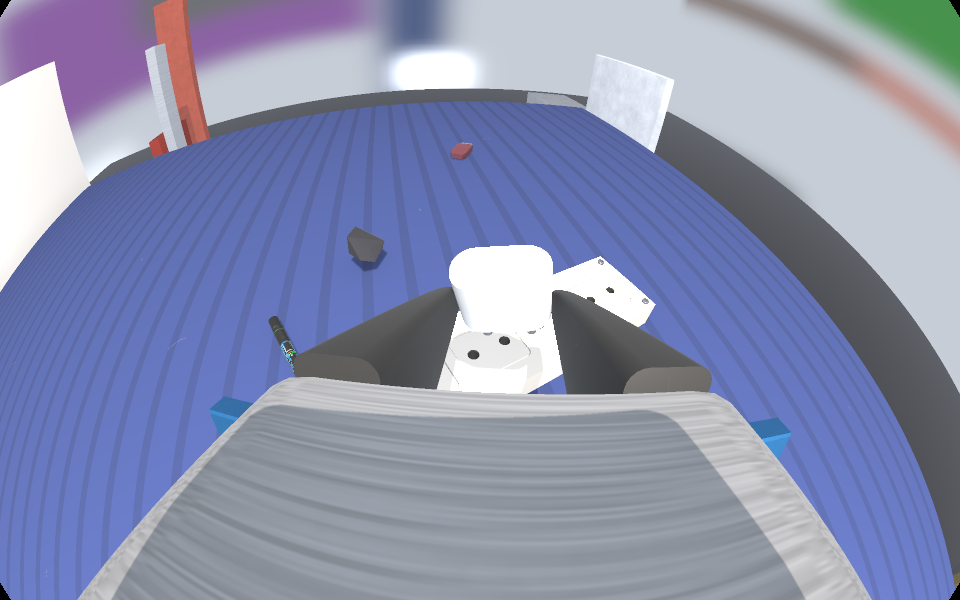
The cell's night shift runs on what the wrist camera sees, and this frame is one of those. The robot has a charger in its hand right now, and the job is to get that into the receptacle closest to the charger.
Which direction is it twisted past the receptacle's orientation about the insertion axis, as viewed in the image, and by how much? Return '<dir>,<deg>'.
clockwise,35.1

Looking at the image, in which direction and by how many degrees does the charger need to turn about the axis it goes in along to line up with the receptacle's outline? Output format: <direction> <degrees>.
counterclockwise 35.1

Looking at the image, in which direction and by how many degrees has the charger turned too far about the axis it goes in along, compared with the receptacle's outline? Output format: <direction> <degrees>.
clockwise 35.1

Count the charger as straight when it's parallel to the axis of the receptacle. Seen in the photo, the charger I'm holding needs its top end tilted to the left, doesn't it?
No

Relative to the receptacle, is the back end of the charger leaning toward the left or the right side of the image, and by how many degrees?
Toward the left side, 10.5 degrees

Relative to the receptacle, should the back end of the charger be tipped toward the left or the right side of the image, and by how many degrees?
Toward the right side, 10.5 degrees

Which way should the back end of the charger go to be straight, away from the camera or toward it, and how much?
Away from the camera, 9.9 degrees.

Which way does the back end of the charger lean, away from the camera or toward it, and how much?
Toward the camera, 9.9 degrees.

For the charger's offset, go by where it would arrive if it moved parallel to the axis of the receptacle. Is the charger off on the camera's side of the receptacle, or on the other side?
the camera's side

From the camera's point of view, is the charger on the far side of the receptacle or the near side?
The near side

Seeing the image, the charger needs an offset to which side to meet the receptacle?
The left

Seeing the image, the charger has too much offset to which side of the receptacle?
The right
